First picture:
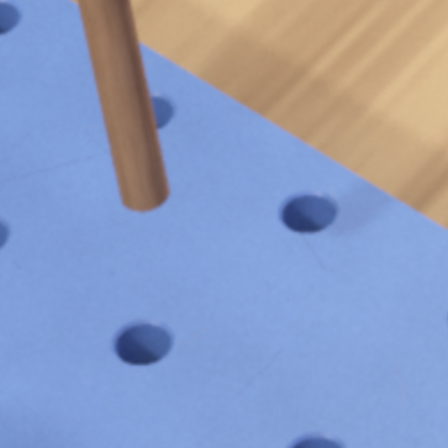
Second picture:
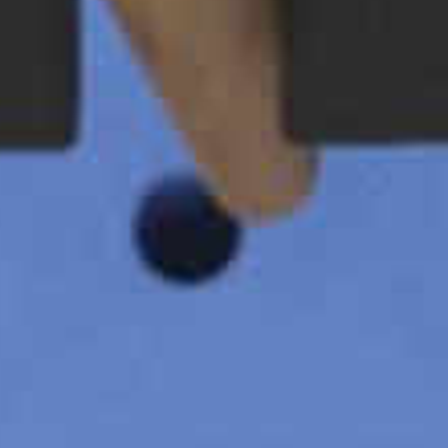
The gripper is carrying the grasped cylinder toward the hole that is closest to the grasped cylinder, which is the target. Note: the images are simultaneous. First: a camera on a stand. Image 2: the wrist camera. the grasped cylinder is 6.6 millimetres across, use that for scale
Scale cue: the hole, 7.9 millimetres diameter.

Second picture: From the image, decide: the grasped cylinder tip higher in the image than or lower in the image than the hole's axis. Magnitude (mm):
0.2 mm lower
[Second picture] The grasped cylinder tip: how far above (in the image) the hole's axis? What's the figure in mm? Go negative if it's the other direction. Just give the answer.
-0.2
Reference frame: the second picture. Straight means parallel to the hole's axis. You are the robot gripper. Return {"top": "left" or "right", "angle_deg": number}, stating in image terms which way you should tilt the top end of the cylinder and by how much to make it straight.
{"top": "right", "angle_deg": 5}
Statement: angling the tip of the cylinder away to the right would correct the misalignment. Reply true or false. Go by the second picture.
false
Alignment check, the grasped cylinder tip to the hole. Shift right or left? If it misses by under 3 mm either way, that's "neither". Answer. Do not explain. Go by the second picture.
Left
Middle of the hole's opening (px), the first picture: (142,342)
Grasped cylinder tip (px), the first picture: (146,198)
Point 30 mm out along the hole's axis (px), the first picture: (123,190)
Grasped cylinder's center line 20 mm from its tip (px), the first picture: (121,85)
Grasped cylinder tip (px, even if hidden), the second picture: (262,166)
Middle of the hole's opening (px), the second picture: (188,228)
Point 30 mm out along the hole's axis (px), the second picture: (189,165)
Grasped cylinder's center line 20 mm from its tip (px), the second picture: (238,100)
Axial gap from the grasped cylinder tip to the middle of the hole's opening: 30.9 mm
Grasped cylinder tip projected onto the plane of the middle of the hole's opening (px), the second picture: (246,231)
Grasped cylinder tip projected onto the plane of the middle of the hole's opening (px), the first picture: (165,355)
